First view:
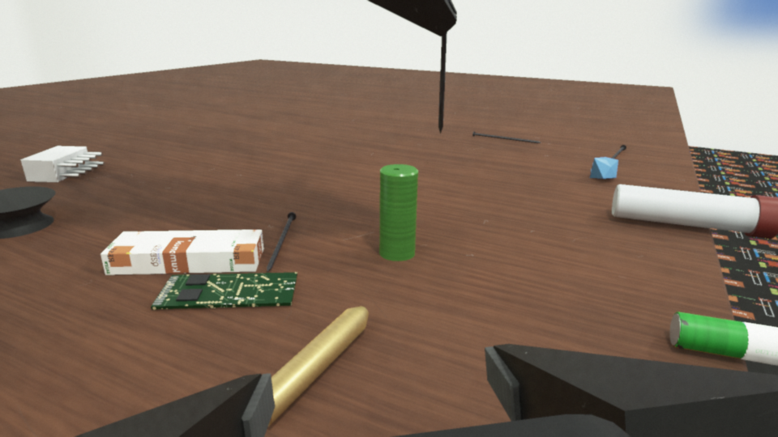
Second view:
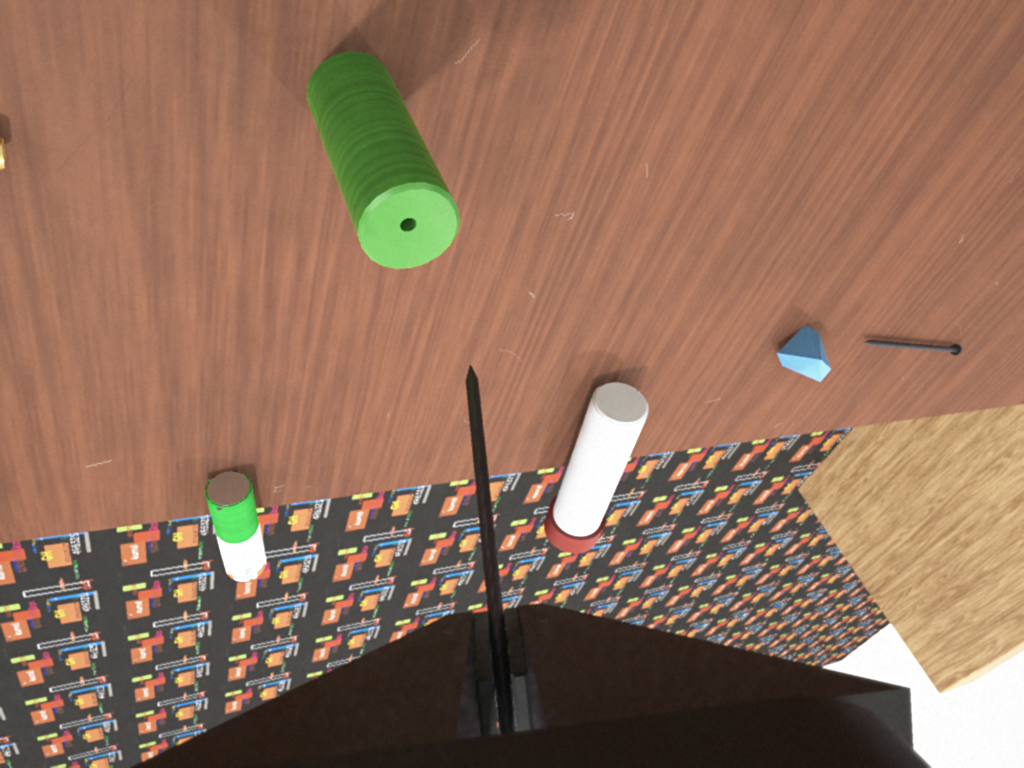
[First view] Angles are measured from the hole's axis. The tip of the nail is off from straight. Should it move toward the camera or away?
toward
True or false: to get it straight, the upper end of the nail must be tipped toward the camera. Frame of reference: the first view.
False
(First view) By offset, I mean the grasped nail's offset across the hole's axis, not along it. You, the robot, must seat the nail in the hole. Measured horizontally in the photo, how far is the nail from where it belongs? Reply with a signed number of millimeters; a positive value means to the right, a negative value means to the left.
+22 mm
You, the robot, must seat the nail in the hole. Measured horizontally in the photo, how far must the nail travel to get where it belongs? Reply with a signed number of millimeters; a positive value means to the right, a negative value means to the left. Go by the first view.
-22 mm
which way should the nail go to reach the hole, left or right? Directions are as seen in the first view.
left
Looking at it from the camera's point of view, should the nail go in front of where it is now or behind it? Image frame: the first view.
front
